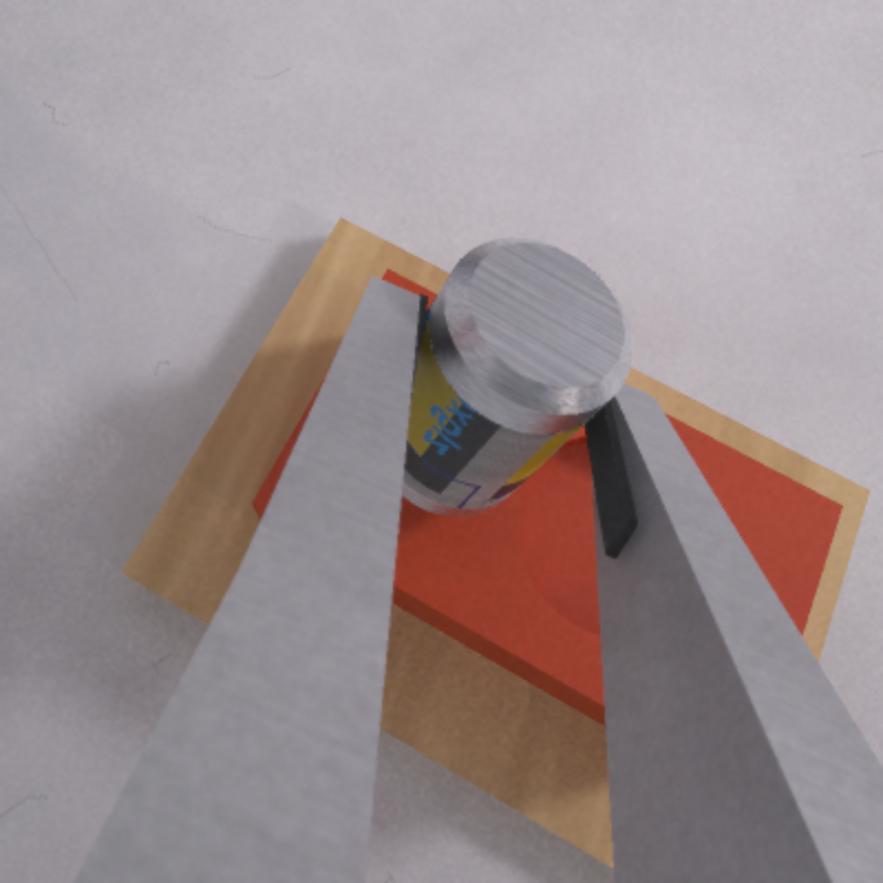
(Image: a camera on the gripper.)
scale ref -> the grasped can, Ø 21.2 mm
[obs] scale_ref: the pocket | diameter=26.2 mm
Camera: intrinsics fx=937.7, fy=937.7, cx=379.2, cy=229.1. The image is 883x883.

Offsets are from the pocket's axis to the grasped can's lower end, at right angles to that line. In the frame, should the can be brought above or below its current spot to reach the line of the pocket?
Below

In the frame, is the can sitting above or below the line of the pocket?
Above

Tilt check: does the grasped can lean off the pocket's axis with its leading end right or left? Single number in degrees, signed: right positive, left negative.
-12

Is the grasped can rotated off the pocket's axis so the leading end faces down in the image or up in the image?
down

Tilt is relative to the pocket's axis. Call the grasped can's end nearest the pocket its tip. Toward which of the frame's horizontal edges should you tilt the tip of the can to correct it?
Toward the top edge

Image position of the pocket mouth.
(614,531)

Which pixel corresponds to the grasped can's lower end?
(442,442)

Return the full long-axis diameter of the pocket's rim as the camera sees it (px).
211

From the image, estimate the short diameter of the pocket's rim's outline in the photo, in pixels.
186

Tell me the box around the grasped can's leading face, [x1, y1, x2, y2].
[379, 383, 503, 506]

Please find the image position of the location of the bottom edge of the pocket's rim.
(624,638)

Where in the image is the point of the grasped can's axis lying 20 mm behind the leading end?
(498,373)

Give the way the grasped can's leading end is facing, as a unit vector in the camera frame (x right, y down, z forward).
[-0.27, 0.57, 0.78]

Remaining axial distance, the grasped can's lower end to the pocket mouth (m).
0.0052 m

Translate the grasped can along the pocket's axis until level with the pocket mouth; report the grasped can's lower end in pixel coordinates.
(438,449)

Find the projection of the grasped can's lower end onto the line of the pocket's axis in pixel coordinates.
(626,527)
